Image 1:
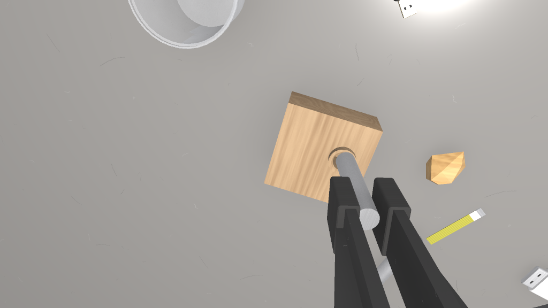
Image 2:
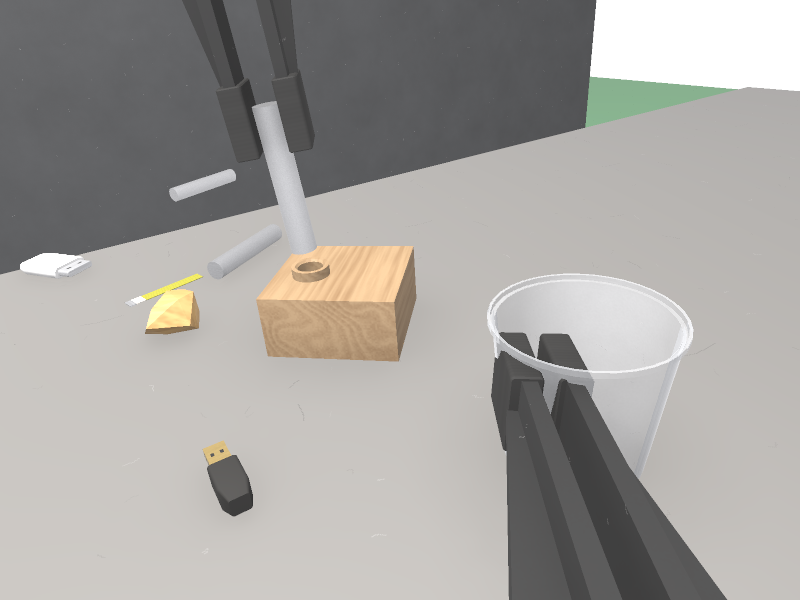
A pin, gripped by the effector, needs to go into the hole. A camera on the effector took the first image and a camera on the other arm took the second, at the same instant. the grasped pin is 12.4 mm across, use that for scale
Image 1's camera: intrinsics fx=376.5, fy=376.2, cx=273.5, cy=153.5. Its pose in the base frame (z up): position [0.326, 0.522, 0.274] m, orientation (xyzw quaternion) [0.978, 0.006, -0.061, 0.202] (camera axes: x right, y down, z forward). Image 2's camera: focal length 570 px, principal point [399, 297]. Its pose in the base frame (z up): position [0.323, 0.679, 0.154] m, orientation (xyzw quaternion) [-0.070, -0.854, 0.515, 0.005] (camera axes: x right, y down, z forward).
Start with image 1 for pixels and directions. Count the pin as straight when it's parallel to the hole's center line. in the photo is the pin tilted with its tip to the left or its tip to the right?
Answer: left

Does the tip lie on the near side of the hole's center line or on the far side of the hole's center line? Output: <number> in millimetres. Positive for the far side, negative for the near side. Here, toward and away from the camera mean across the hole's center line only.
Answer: -6.1

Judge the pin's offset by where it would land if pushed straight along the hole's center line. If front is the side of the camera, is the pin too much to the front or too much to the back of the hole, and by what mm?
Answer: Too much to the front, 6.1 mm.

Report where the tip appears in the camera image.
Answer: [345, 160]

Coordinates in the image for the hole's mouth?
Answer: [342, 162]

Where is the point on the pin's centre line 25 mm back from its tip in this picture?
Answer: [351, 178]

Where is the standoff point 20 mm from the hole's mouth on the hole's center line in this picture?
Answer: [343, 175]

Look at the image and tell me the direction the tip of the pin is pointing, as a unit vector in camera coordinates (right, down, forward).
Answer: [0.02, -0.40, 0.92]

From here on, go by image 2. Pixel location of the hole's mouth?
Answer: [310, 265]

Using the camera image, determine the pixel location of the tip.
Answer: [304, 249]

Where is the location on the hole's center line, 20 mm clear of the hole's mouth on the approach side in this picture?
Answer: [304, 227]

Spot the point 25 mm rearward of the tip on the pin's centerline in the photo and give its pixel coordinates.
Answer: [291, 199]

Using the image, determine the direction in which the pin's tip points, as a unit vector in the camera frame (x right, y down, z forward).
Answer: [0.16, 0.87, 0.47]

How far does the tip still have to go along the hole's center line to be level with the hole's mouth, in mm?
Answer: 11.5 mm

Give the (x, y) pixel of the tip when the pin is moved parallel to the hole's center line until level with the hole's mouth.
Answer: [307, 270]

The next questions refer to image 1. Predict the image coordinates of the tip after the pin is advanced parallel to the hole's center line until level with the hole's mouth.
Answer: [344, 153]
